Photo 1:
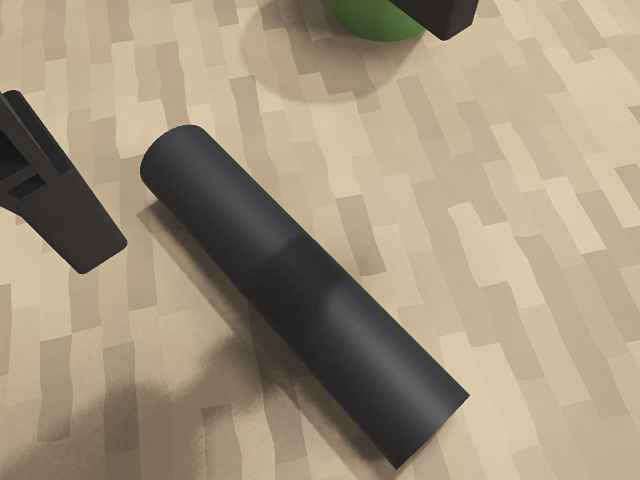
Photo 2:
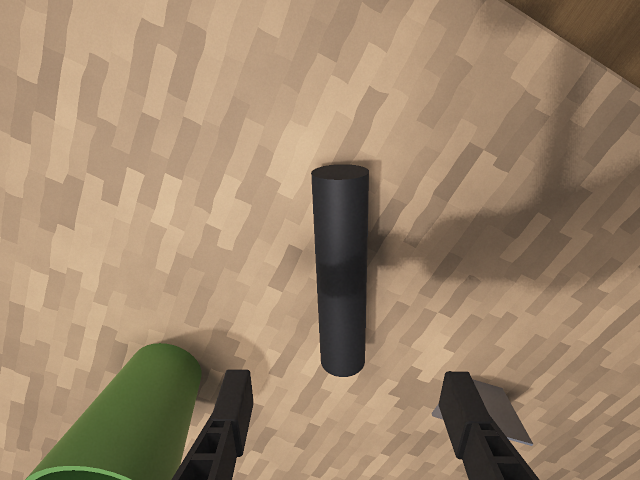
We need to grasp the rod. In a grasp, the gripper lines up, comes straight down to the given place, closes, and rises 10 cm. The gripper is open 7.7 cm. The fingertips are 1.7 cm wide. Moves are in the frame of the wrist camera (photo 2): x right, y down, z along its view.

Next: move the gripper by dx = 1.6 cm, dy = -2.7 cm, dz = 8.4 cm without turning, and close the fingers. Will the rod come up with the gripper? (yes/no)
yes

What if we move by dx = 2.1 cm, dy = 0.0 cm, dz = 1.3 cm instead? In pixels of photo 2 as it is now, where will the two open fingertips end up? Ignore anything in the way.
(305, 375) and (479, 376)

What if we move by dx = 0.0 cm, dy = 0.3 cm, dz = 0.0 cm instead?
(252, 394) and (441, 396)

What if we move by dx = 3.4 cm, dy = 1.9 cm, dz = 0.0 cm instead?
(336, 432) and (525, 434)

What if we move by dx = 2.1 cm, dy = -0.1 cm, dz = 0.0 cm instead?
(302, 383) and (491, 385)

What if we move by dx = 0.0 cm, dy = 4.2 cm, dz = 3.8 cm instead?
(266, 437) and (415, 438)

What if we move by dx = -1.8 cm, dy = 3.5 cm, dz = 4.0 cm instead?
(231, 423) and (380, 424)

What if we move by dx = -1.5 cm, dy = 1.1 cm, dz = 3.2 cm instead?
(234, 382) and (389, 384)

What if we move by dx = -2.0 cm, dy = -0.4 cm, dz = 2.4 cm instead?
(220, 358) and (382, 359)
